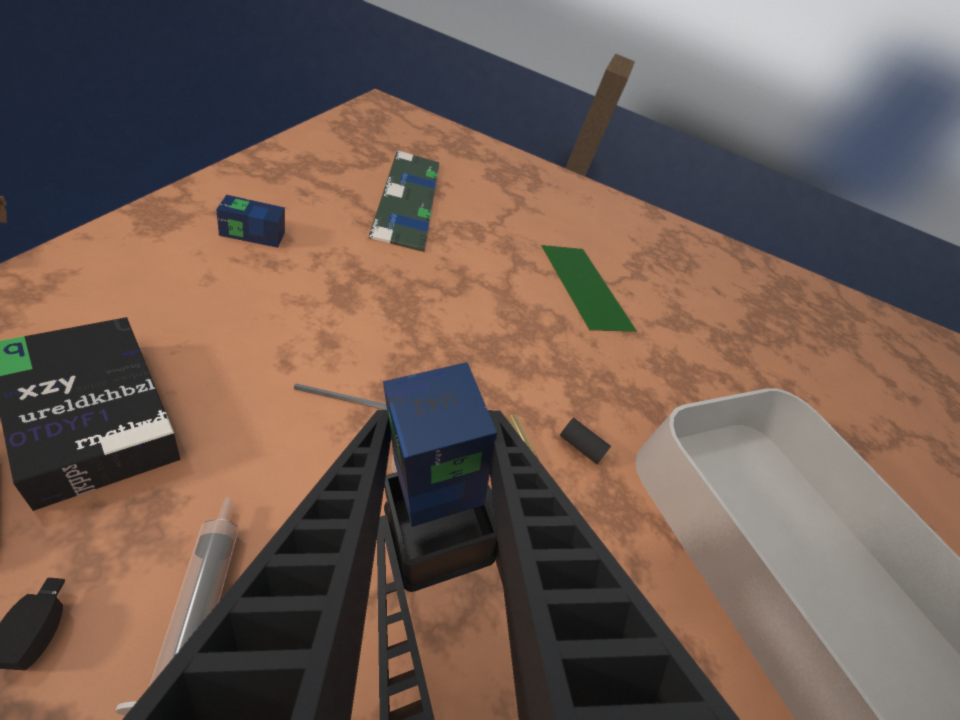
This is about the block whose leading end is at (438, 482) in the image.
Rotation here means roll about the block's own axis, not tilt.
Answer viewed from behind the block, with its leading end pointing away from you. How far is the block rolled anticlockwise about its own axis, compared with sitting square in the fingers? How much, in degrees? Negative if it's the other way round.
16.9
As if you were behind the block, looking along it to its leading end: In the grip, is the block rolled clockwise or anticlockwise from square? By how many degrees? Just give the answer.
16.9° anticlockwise
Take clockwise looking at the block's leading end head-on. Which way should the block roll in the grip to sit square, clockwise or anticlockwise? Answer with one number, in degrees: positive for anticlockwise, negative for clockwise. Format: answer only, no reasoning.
16.9
